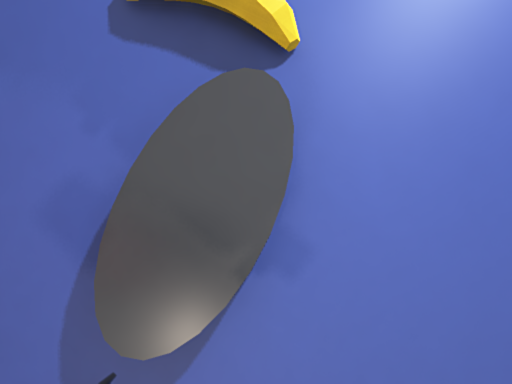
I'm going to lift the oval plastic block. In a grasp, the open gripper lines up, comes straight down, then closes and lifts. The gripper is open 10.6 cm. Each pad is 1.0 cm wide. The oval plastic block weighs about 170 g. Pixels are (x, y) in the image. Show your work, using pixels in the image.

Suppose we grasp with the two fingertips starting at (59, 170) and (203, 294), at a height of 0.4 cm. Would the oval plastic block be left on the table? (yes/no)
Way in: a finger hits the oval plastic block at (192, 306).
Answer: yes
